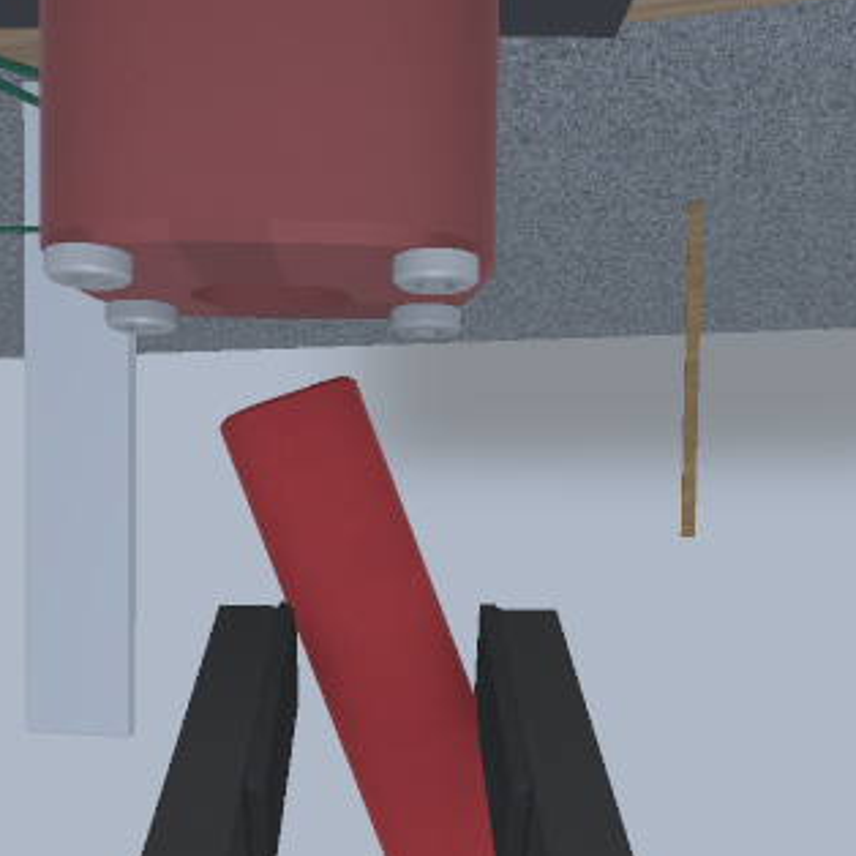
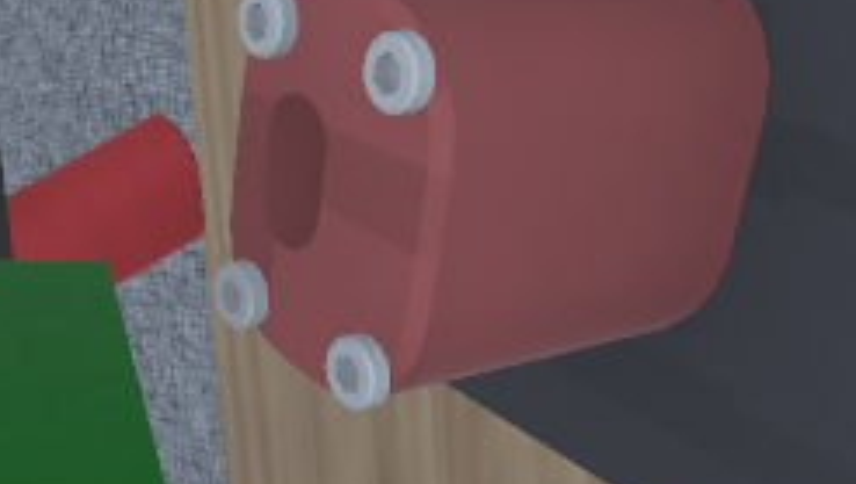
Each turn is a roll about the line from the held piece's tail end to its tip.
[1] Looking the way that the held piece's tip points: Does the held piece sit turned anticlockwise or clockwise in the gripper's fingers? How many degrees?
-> clockwise, 14°

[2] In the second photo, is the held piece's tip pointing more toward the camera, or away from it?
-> away

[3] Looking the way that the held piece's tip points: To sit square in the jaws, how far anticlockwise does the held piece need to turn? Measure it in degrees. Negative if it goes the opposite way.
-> 14
